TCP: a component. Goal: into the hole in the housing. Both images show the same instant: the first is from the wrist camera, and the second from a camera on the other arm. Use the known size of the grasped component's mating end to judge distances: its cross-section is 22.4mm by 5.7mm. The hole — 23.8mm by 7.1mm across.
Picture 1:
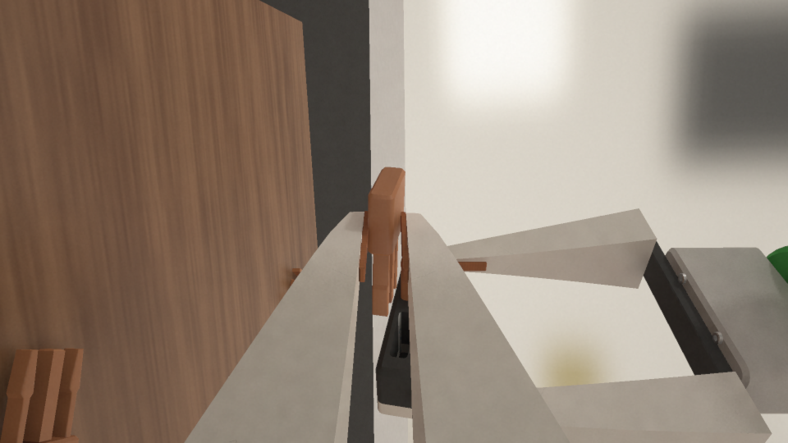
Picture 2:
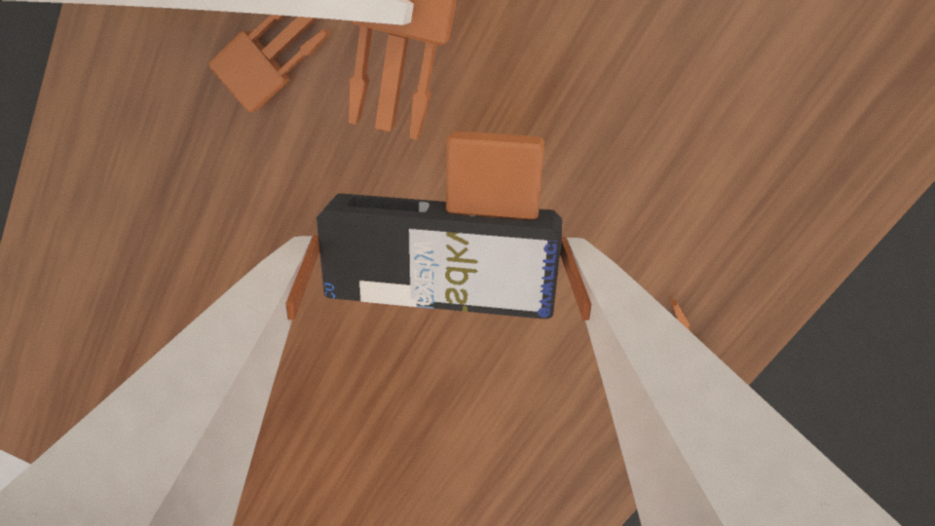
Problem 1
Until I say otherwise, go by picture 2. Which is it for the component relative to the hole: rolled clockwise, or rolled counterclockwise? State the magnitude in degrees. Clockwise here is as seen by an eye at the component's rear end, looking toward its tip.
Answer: 1° counterclockwise
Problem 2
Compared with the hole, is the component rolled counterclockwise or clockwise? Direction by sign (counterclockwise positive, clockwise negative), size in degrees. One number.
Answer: 1
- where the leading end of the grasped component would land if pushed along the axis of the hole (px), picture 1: (386, 335)
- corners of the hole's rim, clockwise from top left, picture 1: (399, 311), (416, 313), (407, 358), (388, 356)
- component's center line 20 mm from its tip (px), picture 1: (386, 254)
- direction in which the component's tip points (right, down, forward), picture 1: [-0.03, 0.89, 0.46]
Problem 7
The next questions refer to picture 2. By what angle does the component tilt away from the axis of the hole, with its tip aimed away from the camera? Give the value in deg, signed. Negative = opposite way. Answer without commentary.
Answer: 3
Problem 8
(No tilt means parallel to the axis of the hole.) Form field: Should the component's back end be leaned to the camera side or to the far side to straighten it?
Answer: The back end should be leaned 3° to the far side.
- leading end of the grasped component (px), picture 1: (384, 299)
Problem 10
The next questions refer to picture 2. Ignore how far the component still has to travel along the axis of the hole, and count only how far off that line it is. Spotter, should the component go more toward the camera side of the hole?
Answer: Yes
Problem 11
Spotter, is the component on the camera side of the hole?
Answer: No
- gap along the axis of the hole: 21 mm
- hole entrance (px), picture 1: (403, 334)
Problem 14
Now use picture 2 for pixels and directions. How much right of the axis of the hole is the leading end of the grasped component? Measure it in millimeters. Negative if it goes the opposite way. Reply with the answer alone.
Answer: 0
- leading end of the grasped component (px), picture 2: (384, 128)
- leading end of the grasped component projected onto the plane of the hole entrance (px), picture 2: (387, 195)
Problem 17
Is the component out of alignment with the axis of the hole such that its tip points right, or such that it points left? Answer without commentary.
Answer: left
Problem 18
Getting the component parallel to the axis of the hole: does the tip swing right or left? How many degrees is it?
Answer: 10° right
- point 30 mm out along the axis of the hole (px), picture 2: (384, 102)
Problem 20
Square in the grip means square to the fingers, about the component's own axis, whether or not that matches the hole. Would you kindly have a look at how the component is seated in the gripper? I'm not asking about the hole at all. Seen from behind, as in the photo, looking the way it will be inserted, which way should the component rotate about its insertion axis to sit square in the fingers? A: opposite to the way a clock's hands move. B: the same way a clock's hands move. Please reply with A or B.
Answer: A
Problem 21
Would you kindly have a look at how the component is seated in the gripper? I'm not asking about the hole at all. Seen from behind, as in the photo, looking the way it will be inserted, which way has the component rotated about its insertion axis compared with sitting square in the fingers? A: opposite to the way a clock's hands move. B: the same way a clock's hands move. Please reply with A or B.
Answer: B
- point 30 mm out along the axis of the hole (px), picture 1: (402, 280)
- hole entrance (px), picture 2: (388, 204)
